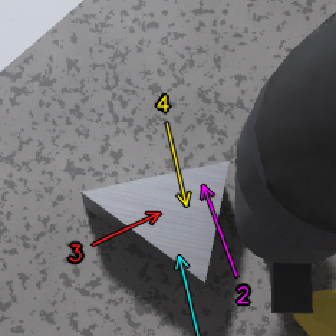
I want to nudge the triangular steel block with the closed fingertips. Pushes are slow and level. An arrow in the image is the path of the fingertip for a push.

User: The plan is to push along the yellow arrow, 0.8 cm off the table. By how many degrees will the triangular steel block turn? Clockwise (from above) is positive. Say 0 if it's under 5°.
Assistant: 21
